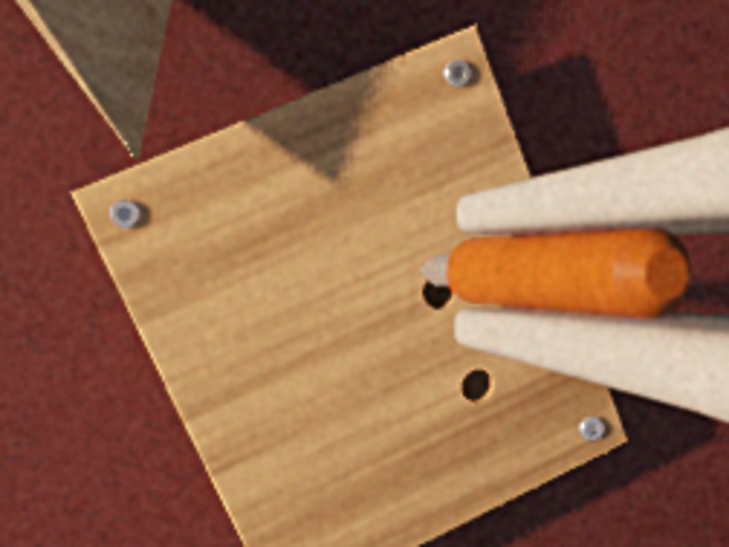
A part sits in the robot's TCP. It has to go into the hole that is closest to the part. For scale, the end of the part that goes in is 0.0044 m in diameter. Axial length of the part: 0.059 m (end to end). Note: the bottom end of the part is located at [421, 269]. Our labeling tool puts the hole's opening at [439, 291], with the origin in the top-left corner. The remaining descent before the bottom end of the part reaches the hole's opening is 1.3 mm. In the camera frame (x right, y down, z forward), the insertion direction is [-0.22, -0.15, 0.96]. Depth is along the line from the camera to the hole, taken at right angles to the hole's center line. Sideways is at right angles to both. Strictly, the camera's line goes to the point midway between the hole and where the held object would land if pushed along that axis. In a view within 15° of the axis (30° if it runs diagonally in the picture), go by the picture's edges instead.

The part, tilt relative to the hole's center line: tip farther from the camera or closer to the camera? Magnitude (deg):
Closer, 5°
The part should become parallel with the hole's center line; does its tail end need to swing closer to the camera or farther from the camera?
Closer
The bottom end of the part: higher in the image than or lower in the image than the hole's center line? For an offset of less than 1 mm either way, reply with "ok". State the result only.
Higher
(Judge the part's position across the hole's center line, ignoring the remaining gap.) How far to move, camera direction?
5 mm away from the camera.
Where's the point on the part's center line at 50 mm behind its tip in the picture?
[609, 272]
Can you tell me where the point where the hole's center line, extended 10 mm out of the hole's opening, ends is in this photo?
[458, 300]
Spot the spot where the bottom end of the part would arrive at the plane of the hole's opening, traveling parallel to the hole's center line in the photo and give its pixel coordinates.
[419, 269]
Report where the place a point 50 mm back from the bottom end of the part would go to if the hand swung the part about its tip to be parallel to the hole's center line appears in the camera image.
[547, 322]
